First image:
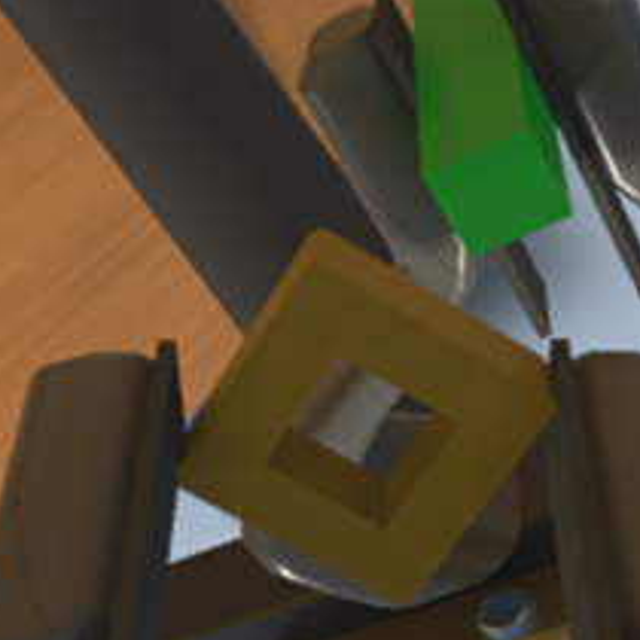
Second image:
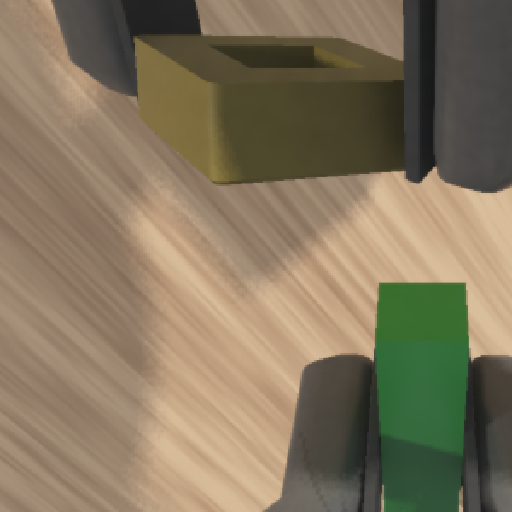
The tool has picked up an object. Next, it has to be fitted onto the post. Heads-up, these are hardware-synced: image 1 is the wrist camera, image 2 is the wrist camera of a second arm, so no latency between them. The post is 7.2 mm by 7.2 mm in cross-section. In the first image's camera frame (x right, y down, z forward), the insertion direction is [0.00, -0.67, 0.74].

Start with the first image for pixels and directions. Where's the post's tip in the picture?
(498, 195)

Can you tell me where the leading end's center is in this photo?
(364, 398)

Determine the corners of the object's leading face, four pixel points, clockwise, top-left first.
(316, 221), (552, 359), (406, 556), (182, 435)

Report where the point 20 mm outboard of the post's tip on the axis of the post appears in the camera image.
(525, 411)

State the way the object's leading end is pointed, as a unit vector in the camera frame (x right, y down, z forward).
[0.03, -0.44, 0.90]

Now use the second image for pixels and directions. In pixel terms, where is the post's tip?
(422, 310)

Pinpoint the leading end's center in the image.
(284, 144)

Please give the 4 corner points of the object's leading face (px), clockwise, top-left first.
(137, 120), (334, 113), (441, 169), (212, 187)

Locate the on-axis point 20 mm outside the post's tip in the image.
(422, 66)

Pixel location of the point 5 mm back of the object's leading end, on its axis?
(285, 66)

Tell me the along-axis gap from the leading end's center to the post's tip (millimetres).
14.5 mm

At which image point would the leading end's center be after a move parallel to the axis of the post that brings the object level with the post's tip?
(305, 307)

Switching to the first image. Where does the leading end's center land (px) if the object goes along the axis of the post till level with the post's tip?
(363, 247)

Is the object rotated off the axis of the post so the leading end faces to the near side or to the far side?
Far side

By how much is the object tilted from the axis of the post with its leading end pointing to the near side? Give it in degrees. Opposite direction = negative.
-16

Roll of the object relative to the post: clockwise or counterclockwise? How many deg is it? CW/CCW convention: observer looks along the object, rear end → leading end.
Counterclockwise, 31°

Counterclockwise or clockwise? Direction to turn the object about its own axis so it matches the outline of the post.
Clockwise

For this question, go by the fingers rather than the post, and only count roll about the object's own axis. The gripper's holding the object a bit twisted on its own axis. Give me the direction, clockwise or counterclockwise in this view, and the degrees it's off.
Clockwise, 32°

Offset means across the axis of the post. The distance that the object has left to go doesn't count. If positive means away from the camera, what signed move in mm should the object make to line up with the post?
-3.3 mm

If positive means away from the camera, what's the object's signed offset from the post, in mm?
+3.3 mm
